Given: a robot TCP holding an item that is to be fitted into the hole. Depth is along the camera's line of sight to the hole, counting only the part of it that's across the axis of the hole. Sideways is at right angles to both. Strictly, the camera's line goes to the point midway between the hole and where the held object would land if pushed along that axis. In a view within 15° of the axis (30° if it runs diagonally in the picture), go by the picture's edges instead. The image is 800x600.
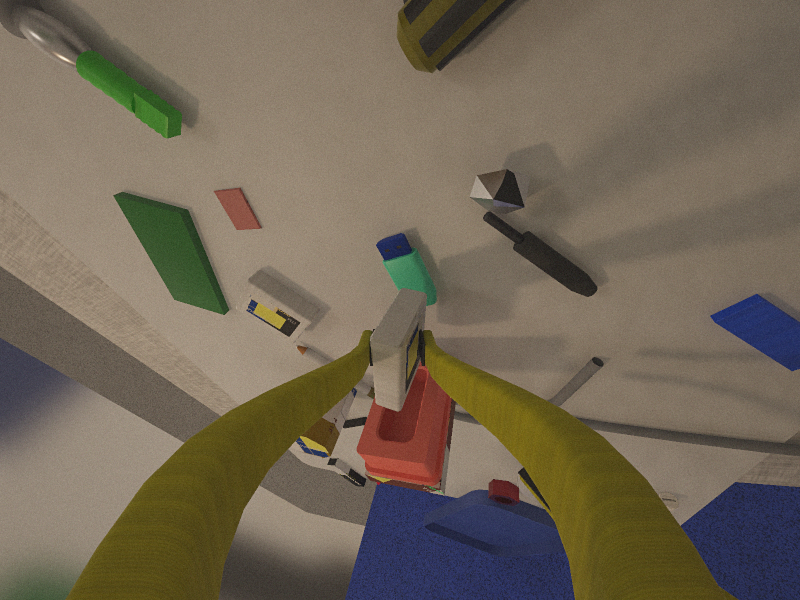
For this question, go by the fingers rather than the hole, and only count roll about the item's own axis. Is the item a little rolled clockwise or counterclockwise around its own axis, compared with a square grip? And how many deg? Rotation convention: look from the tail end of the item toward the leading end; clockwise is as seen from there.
Clockwise, 21°
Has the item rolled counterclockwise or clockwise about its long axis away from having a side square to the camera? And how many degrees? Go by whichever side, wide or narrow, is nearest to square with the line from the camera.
Clockwise, 20°
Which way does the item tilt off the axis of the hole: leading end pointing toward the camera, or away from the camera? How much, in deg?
Away, 8°
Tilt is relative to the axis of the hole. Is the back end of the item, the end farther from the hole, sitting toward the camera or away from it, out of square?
Toward the camera
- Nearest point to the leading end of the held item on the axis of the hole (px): (396, 386)
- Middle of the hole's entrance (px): (403, 400)
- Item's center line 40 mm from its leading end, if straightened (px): (370, 320)
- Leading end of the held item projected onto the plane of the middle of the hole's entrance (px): (407, 392)
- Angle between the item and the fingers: 64°
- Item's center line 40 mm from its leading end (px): (401, 317)
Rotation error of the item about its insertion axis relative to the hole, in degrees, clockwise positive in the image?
+5
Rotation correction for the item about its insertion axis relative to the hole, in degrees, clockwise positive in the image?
-5
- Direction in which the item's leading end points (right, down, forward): [-0.01, 0.78, 0.62]
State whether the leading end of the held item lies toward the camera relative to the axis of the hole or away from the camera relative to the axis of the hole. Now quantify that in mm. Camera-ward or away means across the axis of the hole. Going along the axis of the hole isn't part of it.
Away, 2.9 mm
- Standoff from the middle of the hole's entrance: 11.9 mm
